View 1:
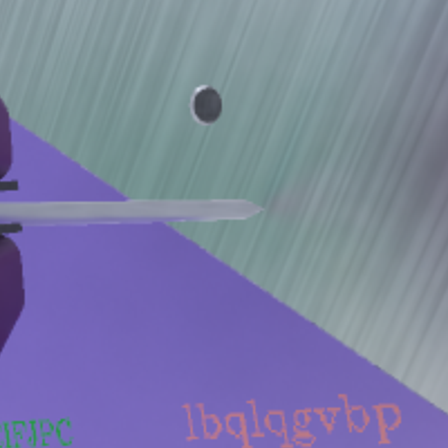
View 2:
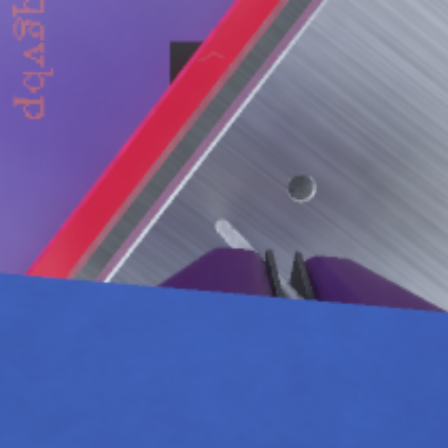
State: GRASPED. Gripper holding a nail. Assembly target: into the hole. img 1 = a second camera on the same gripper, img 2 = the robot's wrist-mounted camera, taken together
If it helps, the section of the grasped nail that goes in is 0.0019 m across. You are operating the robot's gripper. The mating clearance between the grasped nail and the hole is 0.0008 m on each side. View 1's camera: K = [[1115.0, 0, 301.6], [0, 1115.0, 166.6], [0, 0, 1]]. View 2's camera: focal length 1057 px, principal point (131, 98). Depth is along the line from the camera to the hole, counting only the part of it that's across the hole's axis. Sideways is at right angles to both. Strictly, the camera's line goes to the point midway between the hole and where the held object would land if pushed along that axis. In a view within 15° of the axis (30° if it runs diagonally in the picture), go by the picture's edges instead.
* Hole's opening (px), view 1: (205, 105)
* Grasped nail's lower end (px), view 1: (262, 208)
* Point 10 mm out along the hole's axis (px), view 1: (139, 104)
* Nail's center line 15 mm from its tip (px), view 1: (152, 211)
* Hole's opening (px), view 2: (301, 187)
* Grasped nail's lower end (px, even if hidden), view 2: (218, 222)
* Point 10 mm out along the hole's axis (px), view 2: (315, 205)
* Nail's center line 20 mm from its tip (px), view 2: (247, 253)
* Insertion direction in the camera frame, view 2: [-0.03, -0.14, 0.99]
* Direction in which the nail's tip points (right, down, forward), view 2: [-0.09, -0.07, 0.99]
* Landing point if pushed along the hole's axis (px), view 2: (218, 222)
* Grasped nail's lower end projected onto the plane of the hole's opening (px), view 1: (263, 208)

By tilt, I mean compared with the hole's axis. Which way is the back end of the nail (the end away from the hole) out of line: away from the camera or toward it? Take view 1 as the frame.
Away from the camera

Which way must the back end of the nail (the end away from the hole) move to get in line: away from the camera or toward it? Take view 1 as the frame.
Toward it

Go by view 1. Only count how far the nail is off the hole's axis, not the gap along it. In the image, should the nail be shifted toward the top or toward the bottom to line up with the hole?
Toward the top

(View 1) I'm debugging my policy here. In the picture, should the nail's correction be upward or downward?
Upward

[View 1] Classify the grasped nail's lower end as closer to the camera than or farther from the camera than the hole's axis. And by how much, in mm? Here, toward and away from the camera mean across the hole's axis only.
6.4 mm closer

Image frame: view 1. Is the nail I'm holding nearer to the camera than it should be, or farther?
It's nearer than it should be.

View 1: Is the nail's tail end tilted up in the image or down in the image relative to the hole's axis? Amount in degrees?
3 deg up

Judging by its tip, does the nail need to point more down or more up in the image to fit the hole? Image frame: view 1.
up
